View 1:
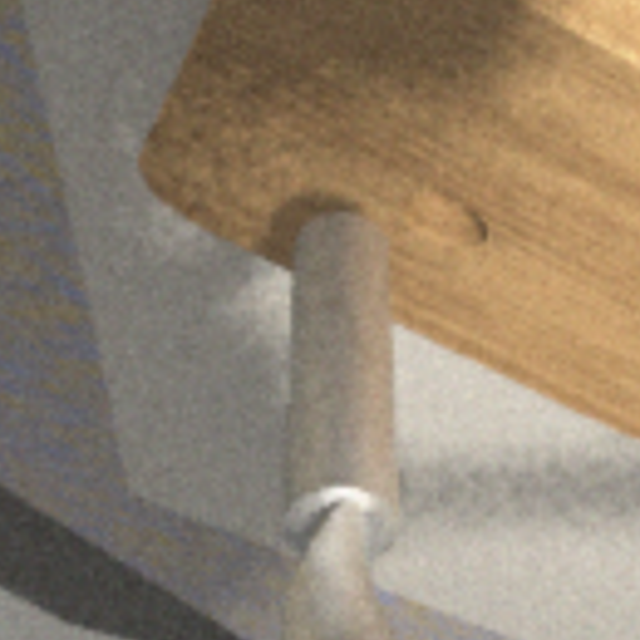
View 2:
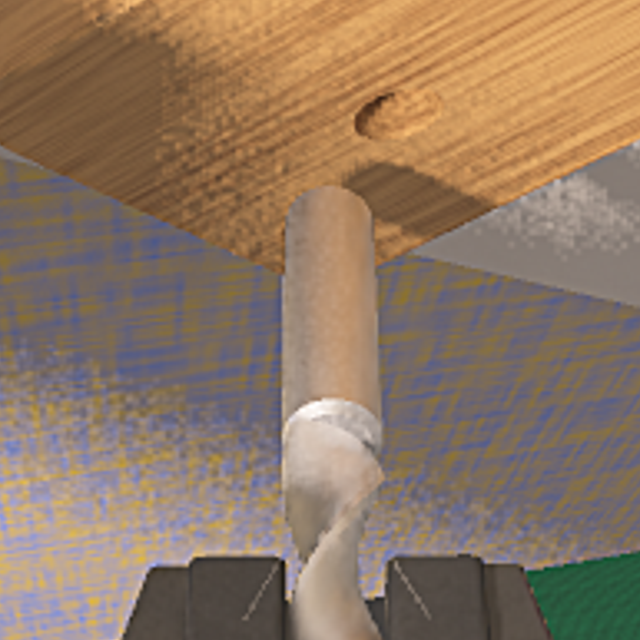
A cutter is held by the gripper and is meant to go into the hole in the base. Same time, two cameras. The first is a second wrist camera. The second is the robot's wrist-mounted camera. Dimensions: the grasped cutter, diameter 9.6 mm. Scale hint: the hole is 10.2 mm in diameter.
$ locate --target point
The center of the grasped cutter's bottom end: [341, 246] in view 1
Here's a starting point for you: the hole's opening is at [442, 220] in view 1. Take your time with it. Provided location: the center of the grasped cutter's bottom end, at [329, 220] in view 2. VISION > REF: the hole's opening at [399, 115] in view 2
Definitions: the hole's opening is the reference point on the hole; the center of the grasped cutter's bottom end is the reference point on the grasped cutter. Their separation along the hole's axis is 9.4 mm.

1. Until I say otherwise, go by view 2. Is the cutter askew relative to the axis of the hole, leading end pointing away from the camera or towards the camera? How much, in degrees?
Away, 31.8°
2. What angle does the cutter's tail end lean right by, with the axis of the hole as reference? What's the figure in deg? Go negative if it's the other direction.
-5.8
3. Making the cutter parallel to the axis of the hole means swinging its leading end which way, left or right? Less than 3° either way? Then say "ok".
Left
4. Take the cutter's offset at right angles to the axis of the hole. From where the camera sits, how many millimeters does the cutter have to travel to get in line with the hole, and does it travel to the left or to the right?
10 mm, to the right
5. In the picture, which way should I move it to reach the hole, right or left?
right
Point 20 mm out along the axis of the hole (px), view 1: [379, 387]
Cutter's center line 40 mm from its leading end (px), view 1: [340, 552]
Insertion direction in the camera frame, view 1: [0.34, -0.89, 0.30]
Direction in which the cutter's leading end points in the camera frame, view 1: [0.00, -0.71, 0.70]
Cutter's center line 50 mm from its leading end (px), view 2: [334, 528]
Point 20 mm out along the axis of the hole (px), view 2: [439, 281]
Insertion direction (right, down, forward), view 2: [-0.21, -0.95, 0.22]
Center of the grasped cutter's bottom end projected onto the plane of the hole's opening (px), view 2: [311, 143]
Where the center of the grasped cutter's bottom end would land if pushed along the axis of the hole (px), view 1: [372, 167]
